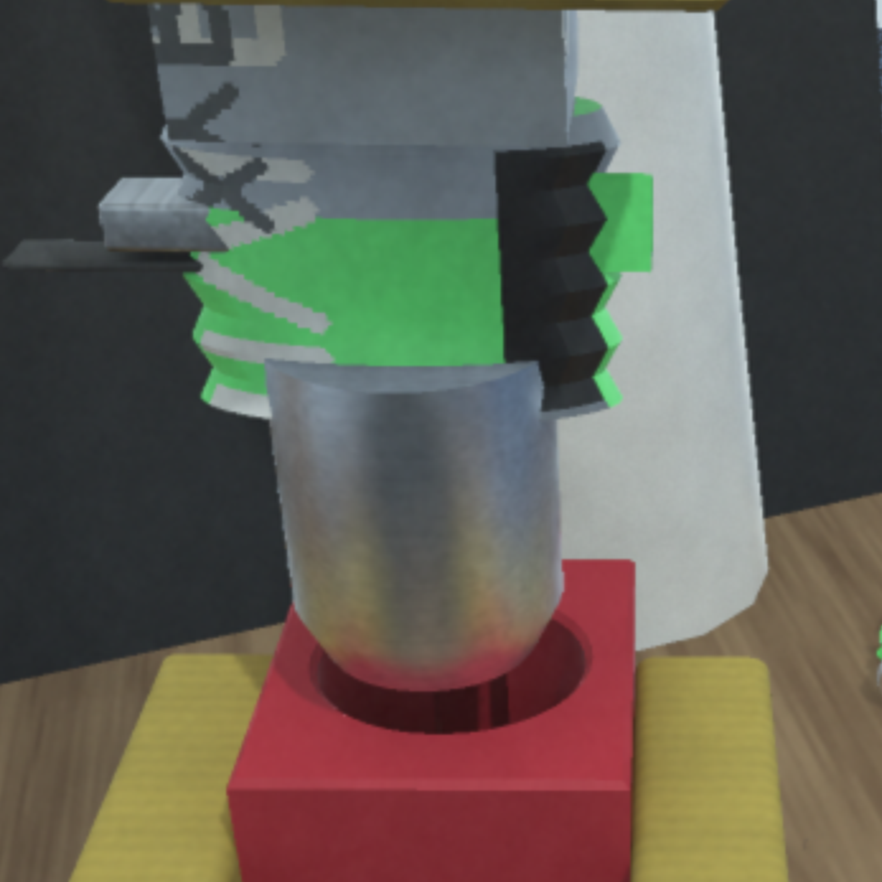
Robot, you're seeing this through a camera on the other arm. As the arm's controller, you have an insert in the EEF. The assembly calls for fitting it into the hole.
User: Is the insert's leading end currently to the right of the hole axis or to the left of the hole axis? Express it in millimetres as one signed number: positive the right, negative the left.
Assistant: -0.9

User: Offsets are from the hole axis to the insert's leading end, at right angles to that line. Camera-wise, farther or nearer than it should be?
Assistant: Nearer

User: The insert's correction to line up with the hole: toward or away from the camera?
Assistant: Away
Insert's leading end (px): x=433, y=636
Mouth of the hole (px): x=452, y=657
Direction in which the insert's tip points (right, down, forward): [-0.02, 0.81, 0.58]
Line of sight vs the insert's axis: 60°
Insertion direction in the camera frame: [-0.02, 0.81, 0.58]

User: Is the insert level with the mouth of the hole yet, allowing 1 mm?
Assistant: No
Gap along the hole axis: 3.2 mm
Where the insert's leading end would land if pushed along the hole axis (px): x=437, y=687
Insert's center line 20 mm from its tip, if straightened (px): x=402, y=267
